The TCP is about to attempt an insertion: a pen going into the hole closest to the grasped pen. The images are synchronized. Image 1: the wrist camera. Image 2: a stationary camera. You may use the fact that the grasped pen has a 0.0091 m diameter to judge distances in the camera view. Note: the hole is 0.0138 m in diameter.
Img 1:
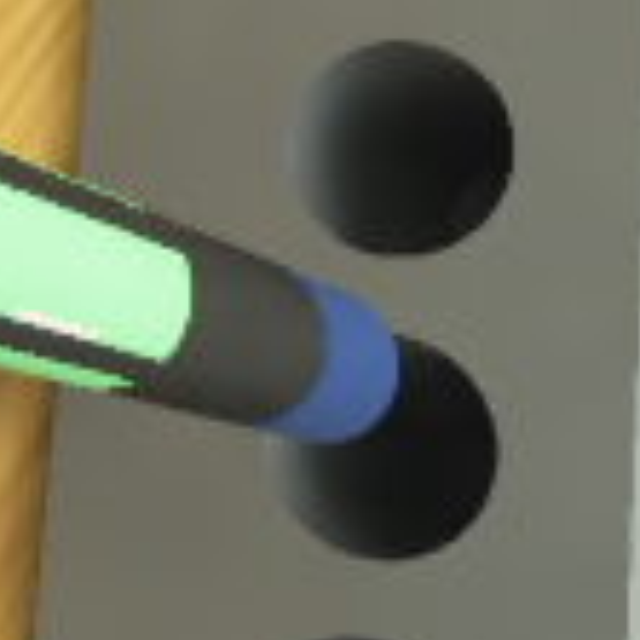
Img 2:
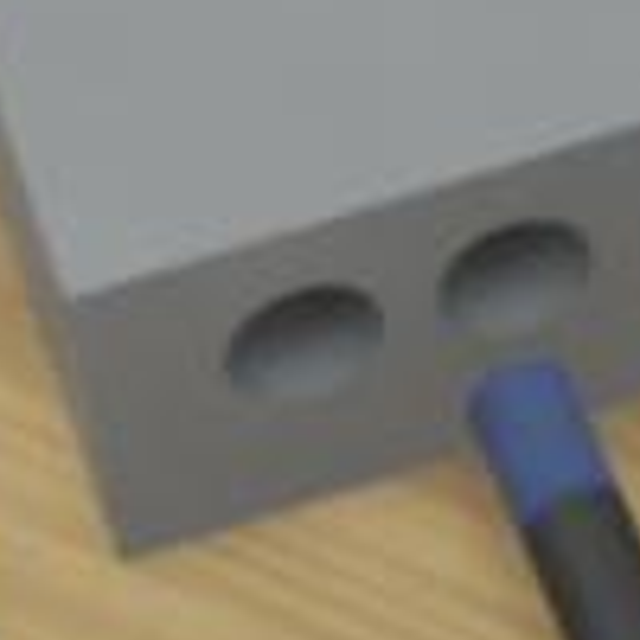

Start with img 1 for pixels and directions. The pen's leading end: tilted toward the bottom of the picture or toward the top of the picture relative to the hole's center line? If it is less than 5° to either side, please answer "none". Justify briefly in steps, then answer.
Leading end at (322, 365)
30 mm back along its center line: (144, 307)
If it were straight, that would be at (146, 297)
The difference has a component of 10.3 px toward the bottom of the picture
At about 20.23 px/mm, that's 10.3 / 20.23 = 0.5 mm
Its tail end leans asin(0.5 / 30) = 1° that way, so its leading end points toward the top of the picture
Final answer: none
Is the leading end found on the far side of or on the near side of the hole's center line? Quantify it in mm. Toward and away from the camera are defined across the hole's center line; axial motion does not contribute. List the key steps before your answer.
Img 1: leading end at (322, 365), hole at (378, 444)
Img 2: leading end at (514, 388), hole at (515, 278)
Let g be the gap along the axis, d the offset away from img 1's camera, and s the offset downward in img 1
s ≈ -3.3 mm
In img 1 it looks 4.0 mm out along the axis: 0.26 g + 0.96 d + 0.03 s = 4.0
In img 2 it looks 8.1 mm out along the axis: 0.78 g + 0.57 d + 0.26 s = 8.1
Solving: g = 10.4 mm, d = 1.4 mm
Final answer: 1.4 mm to the far side
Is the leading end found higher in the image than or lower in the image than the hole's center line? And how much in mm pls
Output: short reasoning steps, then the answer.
Leading end at (322, 365), hole at (378, 444)
Gap along the axis ≈ 10.4 mm
Pushed straight in, it lands at (371, 385)
Its miss has a component of 54.0 px toward the top of the picture
Scale that way ≈ 16.33 px/mm
Offset = 54.0 / 16.33 = 3.3 mm
Final answer: 3.3 mm higher
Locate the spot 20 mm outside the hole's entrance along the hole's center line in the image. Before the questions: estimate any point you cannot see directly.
(279, 412)
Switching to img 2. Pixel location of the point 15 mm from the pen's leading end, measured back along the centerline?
(575, 526)
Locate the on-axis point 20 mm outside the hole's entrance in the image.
(592, 458)
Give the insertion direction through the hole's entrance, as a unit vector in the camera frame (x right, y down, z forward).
[-0.33, -0.60, 0.73]
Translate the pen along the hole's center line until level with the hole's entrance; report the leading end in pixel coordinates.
(475, 295)
